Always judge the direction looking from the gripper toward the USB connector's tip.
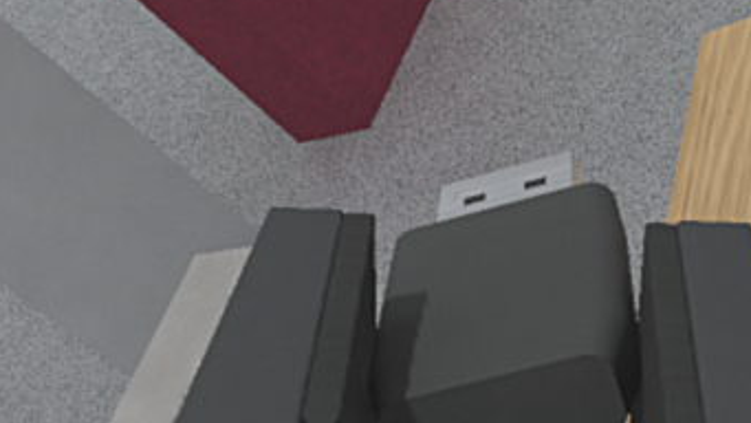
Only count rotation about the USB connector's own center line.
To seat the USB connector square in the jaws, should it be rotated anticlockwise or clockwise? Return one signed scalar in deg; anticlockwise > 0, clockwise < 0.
-18
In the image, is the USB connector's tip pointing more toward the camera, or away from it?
Away
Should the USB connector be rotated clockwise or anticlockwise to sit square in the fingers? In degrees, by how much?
18° clockwise
